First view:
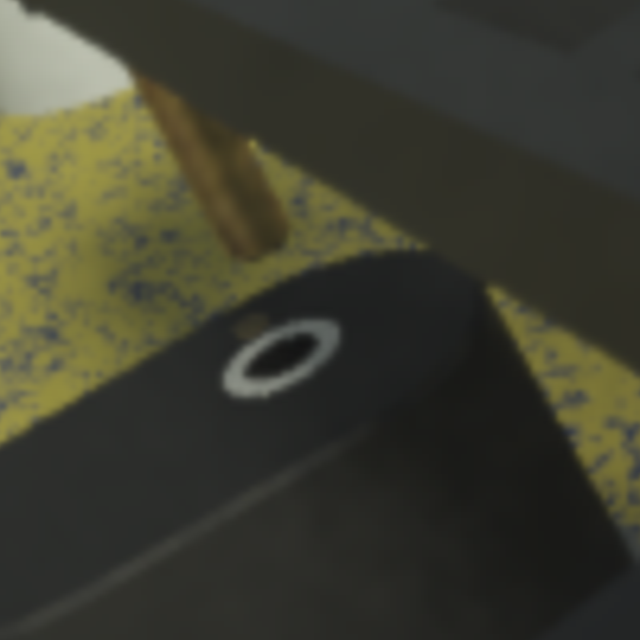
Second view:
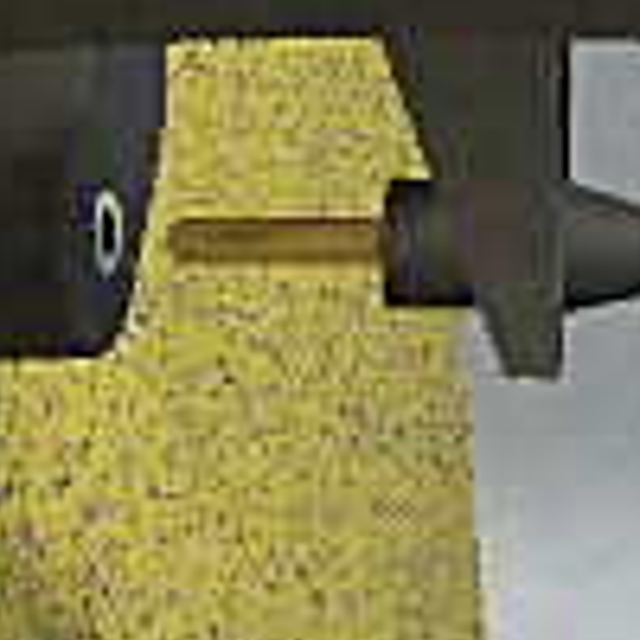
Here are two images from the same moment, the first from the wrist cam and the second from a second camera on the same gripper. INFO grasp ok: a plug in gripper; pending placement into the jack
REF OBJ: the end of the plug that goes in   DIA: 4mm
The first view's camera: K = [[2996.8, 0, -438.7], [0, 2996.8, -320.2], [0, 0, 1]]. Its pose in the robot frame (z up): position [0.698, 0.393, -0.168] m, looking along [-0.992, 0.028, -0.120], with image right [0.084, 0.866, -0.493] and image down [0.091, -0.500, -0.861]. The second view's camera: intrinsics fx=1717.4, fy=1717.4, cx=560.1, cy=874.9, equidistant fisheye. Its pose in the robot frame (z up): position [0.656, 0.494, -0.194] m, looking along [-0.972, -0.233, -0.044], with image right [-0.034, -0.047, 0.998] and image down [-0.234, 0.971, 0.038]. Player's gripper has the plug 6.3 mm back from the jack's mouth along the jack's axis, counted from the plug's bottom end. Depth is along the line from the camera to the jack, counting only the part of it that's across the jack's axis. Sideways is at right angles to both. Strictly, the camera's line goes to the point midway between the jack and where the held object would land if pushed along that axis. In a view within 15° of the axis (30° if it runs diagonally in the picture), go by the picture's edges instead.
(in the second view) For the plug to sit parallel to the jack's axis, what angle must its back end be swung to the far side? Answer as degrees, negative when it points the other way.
0
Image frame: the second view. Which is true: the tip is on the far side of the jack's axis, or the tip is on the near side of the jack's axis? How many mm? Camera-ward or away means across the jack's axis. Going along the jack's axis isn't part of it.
2 mm to the near side
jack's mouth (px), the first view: [281, 357]
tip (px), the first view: [262, 248]
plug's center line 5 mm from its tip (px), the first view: [221, 170]
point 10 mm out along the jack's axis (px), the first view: [196, 205]
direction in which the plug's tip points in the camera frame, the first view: [0.48, 0.87, 0.11]
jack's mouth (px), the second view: [106, 231]
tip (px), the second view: [173, 242]
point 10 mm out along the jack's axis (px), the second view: [222, 227]
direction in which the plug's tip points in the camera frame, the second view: [-1.00, -0.06, 0.04]
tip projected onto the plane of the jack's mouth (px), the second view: [100, 245]
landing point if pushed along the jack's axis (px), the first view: [315, 344]
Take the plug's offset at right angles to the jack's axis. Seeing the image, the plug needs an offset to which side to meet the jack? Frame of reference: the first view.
The left
